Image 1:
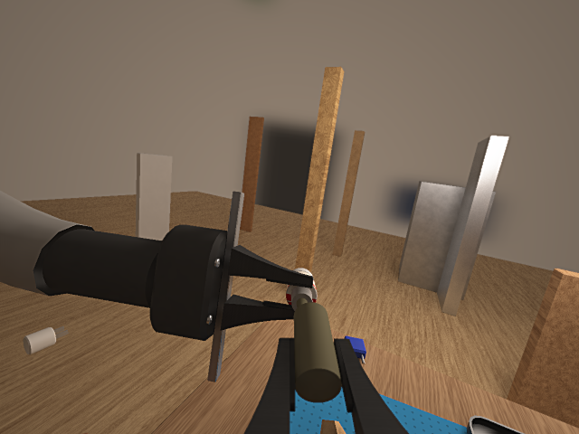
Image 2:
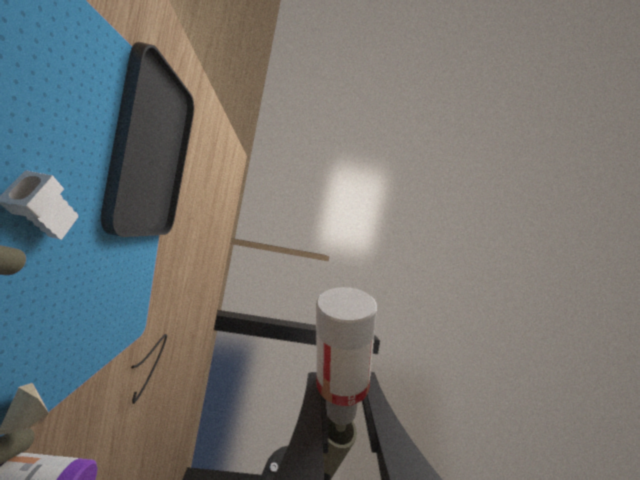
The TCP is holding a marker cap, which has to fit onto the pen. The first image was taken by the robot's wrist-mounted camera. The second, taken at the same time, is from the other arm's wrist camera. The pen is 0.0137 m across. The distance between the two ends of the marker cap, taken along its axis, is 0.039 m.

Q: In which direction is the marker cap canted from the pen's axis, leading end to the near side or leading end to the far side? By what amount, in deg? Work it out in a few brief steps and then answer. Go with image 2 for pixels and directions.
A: Leading end at (338, 426)
10 mm back along its center line: (330, 439)
If it were straight, that would be at (337, 441)
The difference has a component of 0.5 px to the far side
At about 2.24 px/mm, that's 0.5 / 2.24 = 0.2 mm
Its rear end leans asin(0.2 / 10) = 1° that way, so its leading end points to the near side
Final answer: Near side, 1°
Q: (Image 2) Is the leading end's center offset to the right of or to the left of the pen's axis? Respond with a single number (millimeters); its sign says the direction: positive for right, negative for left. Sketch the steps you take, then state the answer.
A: Leading end at (338, 426), pen at (340, 426)
Gap along the axis ≈ 5.7 mm
Pushed straight on, it lands at (338, 417)
Its miss has a component of 2.5 px left
Scale that way ≈ 2.34 px/mm
Offset = 2.5 / 2.34 = 1.1 mm
Final answer: -1.1
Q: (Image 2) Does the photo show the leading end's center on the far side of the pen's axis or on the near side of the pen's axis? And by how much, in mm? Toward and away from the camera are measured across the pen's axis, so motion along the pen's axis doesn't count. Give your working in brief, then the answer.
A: Image 2: leading end at (338, 426), pen at (340, 426)
Image 1: leading end at (310, 316), pen at (302, 309)
Let g be the gap along the axis, d the offset away from image 2's camera, and s the offset to the right in image 2
s ≈ -1.1 mm
In image 2 it looks -0.1 mm out along the axis: 0.58 g - 0.81 d - 0.01 s = -0.1
In image 1 it looks 4.1 mm across the axis (right is positive): 1.0 d + 0.07 s = 4.1
Solving: g = 5.6 mm, d = 4.2 mm
Final answer: Far side, 4.2 mm
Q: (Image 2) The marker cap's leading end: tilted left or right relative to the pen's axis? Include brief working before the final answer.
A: Leading end at (338, 426)
10 mm back along its center line: (330, 439)
If it were straight, that would be at (337, 441)
The difference has a component of 7.0 px left
At about 2.19 px/mm, that's 7.0 / 2.19 = 3.2 mm
Its rear end leans asin(3.2 / 10) = 19° that way, so its leading end points right
Final answer: Right
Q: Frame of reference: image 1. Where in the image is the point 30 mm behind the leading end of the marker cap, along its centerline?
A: (316, 366)
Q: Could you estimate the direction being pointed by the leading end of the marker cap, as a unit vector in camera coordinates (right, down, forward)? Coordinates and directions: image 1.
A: [0.02, -0.31, 0.95]
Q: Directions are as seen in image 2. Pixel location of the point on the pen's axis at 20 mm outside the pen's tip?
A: (339, 458)
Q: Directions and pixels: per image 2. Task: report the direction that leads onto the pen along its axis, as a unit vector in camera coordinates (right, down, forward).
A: [0.00, -0.94, -0.35]
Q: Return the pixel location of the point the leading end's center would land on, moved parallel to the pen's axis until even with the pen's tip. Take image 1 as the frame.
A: (310, 312)
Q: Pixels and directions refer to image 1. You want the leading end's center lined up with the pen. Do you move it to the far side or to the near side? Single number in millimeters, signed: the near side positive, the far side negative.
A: 1.5
